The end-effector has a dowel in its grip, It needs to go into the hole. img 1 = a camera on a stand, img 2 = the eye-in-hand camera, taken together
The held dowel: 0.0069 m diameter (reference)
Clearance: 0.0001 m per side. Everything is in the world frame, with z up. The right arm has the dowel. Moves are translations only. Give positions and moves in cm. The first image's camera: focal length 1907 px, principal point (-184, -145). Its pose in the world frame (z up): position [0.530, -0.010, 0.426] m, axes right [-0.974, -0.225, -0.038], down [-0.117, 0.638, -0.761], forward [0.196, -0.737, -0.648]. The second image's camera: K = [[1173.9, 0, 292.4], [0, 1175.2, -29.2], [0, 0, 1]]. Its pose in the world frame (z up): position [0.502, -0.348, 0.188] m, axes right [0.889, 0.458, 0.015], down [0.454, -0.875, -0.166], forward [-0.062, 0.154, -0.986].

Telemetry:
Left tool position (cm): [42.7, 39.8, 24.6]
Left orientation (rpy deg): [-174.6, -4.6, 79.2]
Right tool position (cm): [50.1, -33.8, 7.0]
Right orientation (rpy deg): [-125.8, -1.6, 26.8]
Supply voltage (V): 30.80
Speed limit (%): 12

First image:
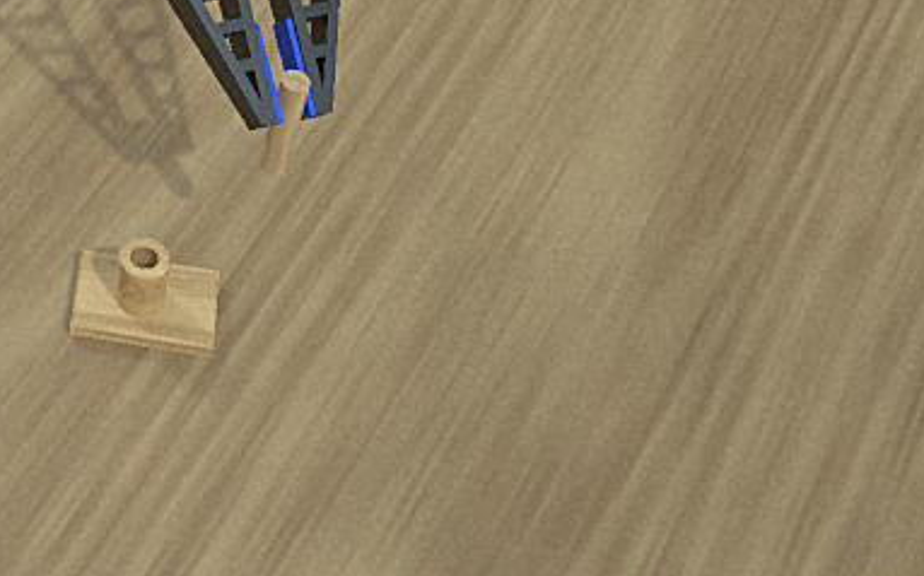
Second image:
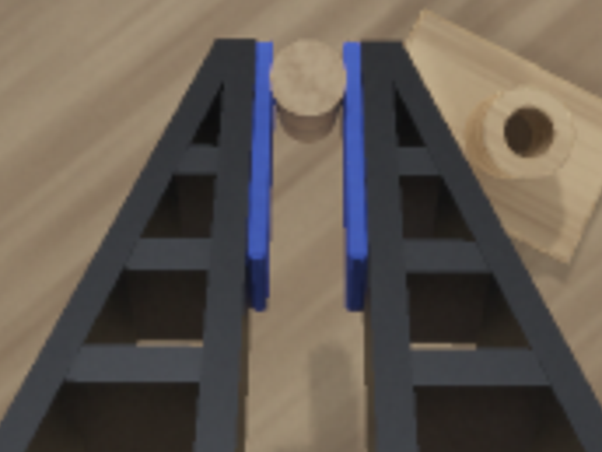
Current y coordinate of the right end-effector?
-33.8 cm
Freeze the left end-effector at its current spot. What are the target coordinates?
[42.7, 39.8, 24.6]
